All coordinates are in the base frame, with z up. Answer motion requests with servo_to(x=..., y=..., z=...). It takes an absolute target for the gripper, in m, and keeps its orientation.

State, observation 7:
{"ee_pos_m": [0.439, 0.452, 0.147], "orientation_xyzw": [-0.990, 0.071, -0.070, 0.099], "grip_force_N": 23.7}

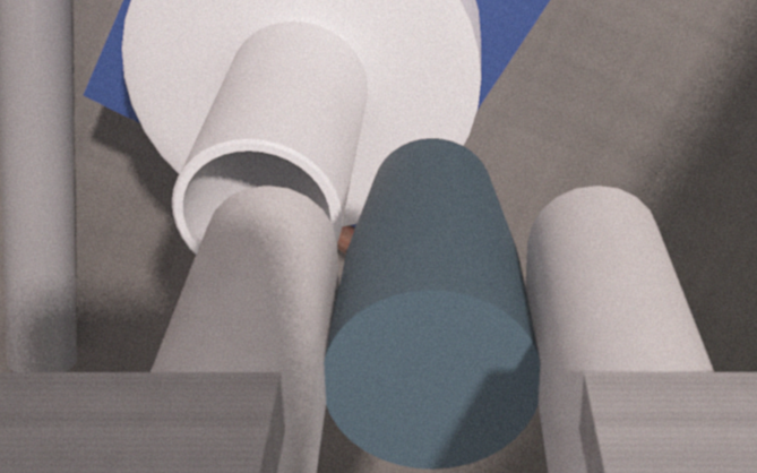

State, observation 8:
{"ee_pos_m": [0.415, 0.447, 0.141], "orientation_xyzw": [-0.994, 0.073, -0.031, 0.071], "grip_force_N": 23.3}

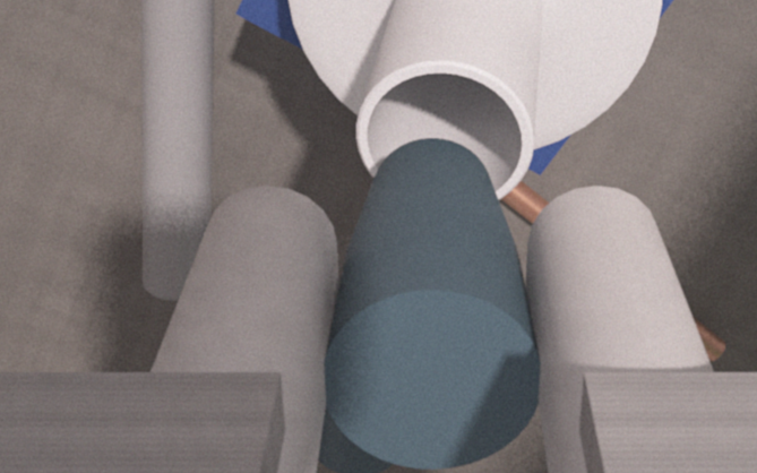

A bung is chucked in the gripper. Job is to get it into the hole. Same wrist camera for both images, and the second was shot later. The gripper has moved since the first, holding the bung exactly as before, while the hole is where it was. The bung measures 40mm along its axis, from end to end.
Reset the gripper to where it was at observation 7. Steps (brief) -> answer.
Now at [0.415, 0.447, 0.141]
Move by [0.024, 0.005, 0.006]
x: 0.415 + 0.024 = 0.439
y: 0.447 + 0.005 = 0.452
z: 0.141 + 0.006 = 0.147
So: servo_to(x=0.439, y=0.452, z=0.147)
